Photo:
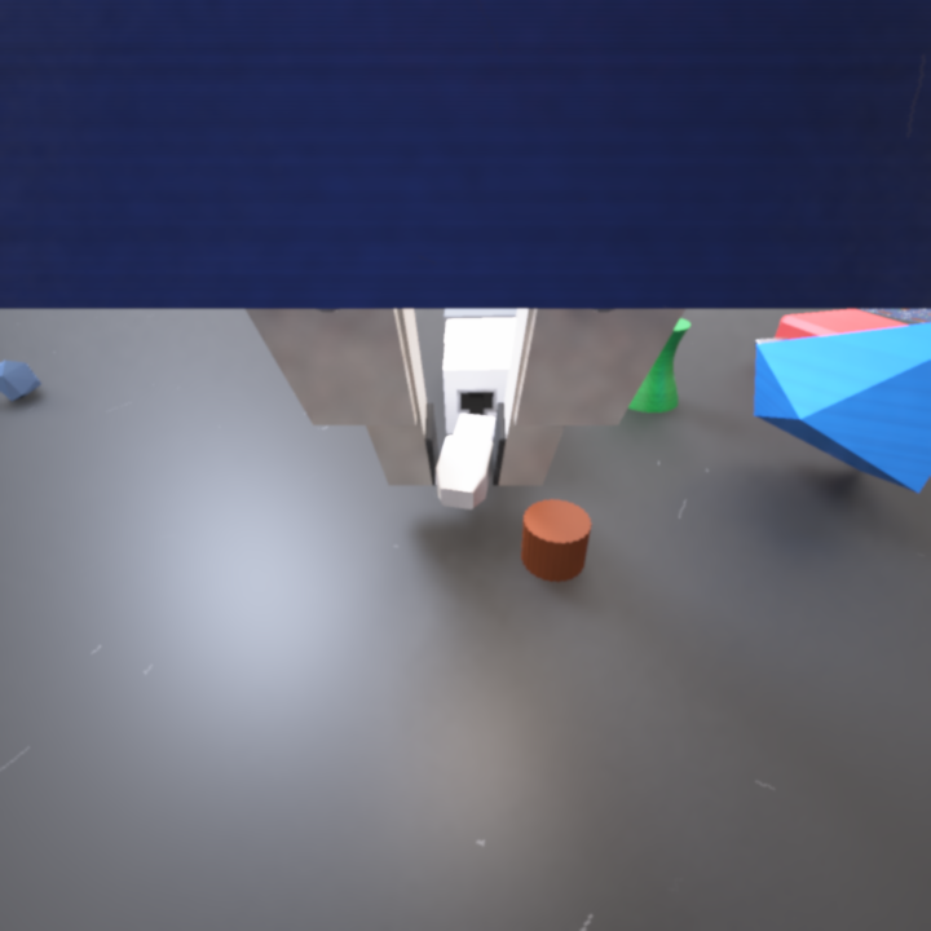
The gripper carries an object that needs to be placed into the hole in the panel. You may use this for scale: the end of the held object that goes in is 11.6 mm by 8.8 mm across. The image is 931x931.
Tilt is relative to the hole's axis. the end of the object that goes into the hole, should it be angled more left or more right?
left

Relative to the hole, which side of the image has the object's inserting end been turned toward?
Right

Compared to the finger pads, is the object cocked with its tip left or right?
right

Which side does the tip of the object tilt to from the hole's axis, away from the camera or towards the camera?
towards

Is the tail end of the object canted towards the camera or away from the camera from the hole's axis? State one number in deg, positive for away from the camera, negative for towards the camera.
8.5

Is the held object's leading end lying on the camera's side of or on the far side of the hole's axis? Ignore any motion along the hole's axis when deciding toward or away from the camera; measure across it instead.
far side

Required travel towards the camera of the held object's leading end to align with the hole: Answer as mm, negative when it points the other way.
3

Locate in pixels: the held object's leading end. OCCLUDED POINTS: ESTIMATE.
(477, 423)

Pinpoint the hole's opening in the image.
(476, 400)

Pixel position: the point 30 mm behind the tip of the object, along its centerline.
(461, 483)

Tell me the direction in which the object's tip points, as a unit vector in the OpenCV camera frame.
[0.18, -0.67, 0.72]

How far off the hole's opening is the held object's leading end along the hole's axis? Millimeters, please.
11 mm

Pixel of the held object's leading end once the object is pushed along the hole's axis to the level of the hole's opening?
(477, 408)

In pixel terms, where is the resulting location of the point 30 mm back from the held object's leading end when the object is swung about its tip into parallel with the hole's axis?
(480, 472)
